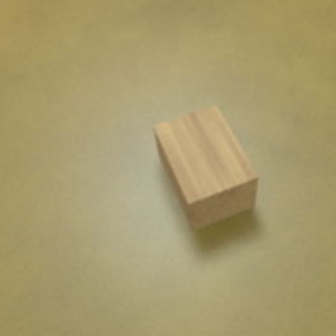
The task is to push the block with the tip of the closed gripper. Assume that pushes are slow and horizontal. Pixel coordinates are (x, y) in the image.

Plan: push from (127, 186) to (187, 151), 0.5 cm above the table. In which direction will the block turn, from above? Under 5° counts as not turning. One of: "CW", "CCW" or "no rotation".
CW
